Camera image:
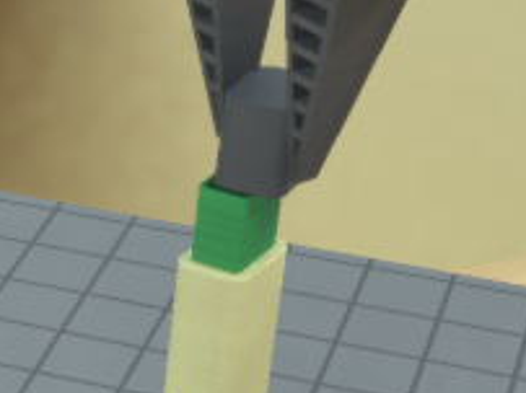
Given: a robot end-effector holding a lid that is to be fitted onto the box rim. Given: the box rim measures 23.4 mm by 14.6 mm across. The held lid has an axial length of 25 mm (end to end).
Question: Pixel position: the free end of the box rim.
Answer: x=242, y=178
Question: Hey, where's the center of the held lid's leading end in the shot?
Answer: x=263, y=175
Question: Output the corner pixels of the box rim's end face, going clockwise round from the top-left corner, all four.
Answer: x=195, y=186, x=237, y=155, x=288, y=169, x=247, y=201
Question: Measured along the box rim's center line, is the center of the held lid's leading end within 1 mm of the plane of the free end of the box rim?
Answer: Yes
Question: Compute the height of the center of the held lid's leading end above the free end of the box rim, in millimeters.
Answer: 0.8 mm
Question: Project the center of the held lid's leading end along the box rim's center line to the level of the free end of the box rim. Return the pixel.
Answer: x=263, y=178
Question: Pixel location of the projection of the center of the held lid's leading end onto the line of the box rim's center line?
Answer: x=242, y=175
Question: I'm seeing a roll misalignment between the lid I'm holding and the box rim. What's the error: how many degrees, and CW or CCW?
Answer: 6° CCW
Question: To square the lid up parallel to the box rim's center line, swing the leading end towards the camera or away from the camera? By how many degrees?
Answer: Away, 2°
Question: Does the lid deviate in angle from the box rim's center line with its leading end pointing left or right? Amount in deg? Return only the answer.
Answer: Left, 1°
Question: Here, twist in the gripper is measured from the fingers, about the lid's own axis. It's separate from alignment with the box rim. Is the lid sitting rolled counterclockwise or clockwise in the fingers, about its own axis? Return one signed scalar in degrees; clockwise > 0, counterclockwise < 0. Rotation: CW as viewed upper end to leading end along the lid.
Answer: -29
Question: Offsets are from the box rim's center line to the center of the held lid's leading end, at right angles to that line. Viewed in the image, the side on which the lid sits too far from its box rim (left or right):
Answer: Right
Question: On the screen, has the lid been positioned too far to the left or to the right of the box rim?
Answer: It has been positioned too far to the right.
